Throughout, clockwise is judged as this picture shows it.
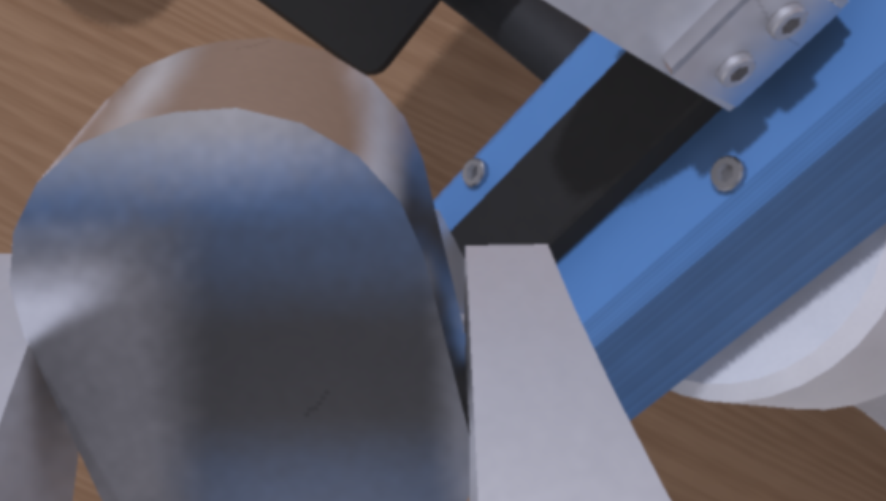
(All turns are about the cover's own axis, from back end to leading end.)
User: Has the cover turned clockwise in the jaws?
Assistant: no
